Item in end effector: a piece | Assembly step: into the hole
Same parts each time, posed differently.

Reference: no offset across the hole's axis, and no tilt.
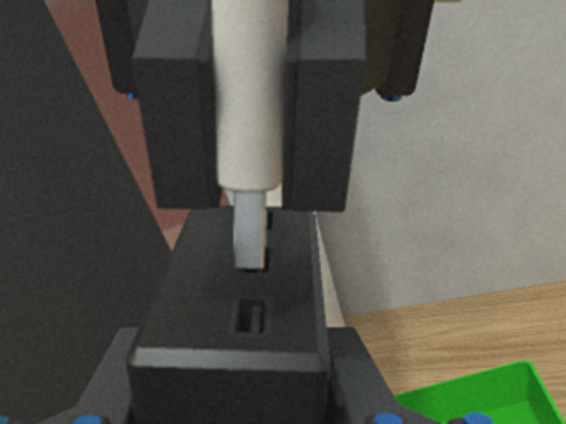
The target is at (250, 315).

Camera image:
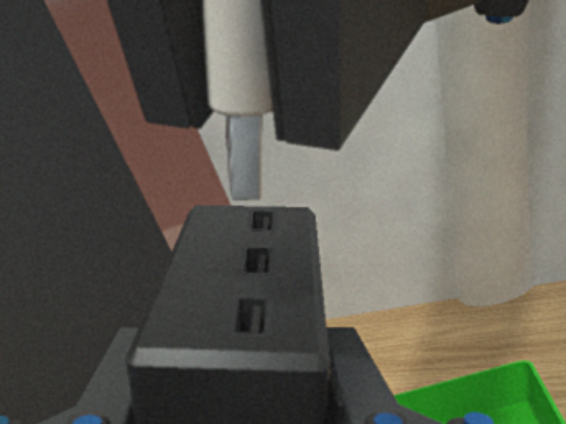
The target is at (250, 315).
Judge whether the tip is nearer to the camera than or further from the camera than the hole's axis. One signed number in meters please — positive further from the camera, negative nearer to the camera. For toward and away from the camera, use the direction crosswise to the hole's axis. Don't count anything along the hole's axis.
0.002
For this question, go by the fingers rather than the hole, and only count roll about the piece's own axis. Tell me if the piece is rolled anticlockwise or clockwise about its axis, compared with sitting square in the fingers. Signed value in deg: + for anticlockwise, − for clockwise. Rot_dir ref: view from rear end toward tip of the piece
32
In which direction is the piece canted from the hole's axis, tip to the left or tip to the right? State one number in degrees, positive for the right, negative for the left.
0
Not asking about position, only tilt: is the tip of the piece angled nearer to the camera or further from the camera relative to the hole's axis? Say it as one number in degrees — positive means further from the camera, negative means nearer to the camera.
6
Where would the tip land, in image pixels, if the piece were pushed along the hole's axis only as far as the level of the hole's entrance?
(244, 309)

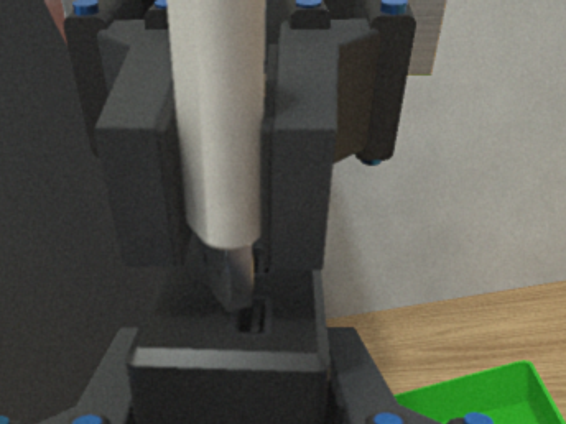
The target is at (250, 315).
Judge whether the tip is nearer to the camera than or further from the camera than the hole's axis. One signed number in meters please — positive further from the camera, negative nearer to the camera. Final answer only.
0.000
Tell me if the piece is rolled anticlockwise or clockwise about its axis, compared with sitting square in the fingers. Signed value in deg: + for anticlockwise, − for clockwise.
31
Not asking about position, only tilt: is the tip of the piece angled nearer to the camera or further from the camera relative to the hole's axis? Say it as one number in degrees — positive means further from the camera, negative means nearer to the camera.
8
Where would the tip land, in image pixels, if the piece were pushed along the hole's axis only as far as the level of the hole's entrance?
(226, 314)

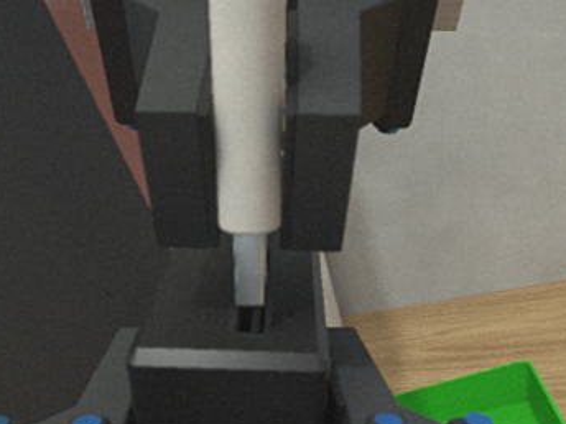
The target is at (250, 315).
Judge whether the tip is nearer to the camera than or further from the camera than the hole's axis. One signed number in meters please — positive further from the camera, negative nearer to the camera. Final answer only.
-0.001
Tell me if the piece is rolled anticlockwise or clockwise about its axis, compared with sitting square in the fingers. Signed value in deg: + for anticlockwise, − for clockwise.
0
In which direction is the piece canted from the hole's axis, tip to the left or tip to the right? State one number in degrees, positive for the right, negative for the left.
1
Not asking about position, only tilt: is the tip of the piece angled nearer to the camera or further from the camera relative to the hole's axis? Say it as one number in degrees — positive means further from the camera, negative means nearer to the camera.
-1
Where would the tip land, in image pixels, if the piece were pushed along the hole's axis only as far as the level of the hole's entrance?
(251, 319)

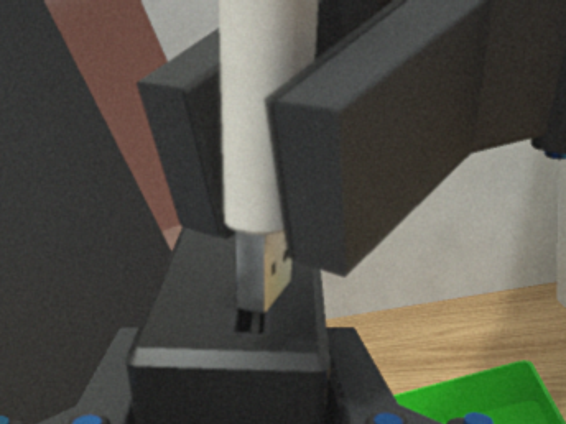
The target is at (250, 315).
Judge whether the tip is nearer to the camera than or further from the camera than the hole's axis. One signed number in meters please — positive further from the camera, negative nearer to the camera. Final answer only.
-0.009
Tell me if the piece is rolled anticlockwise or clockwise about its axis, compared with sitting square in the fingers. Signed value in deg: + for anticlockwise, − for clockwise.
17
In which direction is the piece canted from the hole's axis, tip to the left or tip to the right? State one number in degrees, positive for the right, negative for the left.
0
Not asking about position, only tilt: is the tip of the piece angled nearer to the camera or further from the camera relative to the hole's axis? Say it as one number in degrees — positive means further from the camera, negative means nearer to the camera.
0
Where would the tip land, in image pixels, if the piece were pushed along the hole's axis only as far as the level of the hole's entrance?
(263, 342)

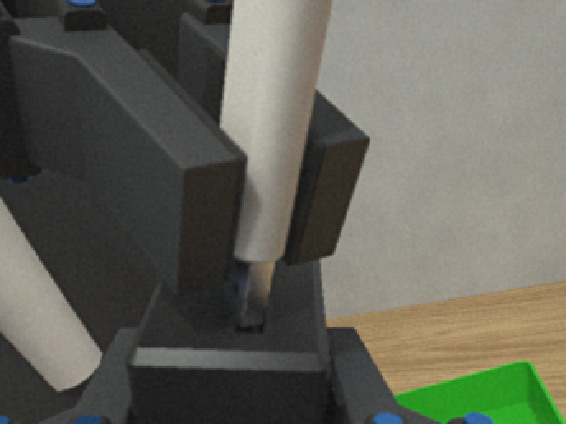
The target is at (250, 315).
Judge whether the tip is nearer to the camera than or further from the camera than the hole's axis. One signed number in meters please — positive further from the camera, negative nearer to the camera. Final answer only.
0.000
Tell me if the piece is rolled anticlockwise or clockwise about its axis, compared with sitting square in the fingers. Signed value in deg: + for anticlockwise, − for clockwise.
0
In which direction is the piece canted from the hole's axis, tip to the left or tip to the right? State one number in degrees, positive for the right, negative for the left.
-9
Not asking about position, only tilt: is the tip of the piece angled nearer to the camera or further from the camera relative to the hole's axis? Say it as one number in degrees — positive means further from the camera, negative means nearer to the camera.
1
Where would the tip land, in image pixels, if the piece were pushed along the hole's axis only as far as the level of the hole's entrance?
(235, 314)
